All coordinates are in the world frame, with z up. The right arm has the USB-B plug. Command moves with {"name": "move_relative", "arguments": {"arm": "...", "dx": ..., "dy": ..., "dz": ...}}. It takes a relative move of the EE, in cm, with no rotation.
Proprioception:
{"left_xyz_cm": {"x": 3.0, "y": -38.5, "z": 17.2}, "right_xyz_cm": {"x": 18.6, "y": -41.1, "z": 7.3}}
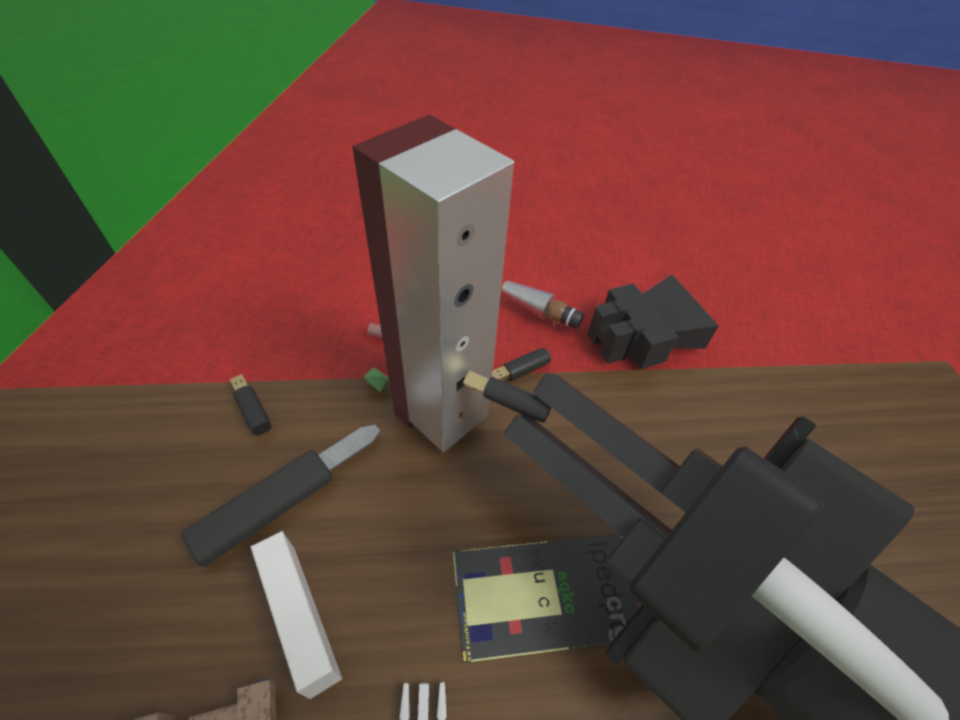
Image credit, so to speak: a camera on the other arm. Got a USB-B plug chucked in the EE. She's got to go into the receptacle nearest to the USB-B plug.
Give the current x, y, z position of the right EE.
{"x": 18.6, "y": -41.1, "z": 7.3}
